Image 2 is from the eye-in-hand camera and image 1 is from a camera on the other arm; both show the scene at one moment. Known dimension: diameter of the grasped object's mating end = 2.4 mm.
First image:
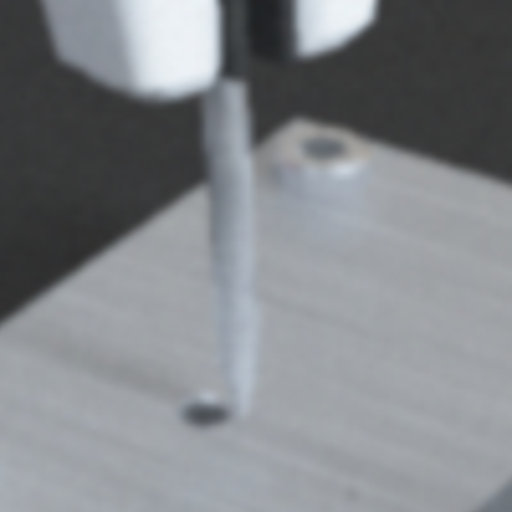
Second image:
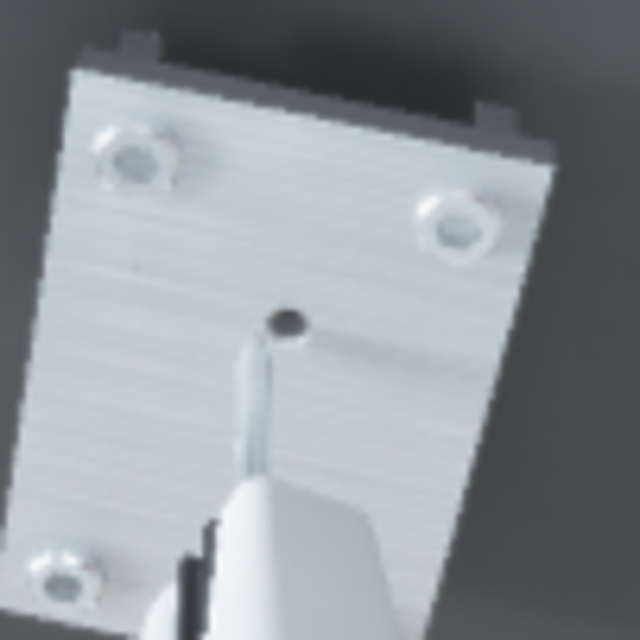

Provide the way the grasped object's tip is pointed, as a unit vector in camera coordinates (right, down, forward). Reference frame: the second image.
[0.03, -0.53, 0.85]
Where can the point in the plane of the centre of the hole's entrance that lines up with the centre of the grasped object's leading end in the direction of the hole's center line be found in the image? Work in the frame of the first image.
(242, 417)
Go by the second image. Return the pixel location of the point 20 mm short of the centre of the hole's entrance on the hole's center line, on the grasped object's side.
(258, 513)
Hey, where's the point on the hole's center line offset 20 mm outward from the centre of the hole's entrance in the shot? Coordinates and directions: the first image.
(202, 105)
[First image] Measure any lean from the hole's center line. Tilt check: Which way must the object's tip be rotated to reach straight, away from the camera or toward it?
The tip must be rotated 6° away from the camera.
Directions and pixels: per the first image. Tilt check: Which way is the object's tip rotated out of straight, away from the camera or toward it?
The tip is rotated 6° toward the camera.
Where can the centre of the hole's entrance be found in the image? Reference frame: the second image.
(288, 327)
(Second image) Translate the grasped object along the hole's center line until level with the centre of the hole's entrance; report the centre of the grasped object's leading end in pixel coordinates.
(256, 328)
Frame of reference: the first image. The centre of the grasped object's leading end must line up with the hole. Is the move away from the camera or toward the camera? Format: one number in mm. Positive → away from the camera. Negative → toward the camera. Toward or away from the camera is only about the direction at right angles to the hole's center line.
+1
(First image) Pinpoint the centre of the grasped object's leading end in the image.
(242, 415)
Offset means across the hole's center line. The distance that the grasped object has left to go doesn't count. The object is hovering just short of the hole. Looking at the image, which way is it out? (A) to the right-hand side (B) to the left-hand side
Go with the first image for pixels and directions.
A
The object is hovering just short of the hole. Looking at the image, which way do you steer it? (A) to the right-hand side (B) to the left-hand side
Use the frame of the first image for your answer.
B
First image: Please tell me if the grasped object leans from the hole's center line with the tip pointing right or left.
right
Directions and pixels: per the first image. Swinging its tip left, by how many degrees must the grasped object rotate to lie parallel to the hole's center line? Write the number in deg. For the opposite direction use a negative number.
+3
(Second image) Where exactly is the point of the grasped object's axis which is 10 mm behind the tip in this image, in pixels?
(253, 426)
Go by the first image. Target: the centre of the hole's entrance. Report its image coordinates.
(203, 410)
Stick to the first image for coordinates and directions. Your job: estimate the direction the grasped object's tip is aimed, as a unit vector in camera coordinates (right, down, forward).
[0.06, 0.91, 0.41]
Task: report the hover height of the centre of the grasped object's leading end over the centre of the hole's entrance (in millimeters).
0
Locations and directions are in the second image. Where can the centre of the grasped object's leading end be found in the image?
(256, 329)
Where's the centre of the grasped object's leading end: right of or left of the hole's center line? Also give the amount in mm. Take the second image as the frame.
2 mm left
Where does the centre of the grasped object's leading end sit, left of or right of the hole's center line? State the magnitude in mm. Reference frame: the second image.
2 mm left
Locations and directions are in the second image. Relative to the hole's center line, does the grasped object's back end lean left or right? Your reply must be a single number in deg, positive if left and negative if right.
-6
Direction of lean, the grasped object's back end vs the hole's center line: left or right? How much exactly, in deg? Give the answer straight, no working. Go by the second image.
6° right
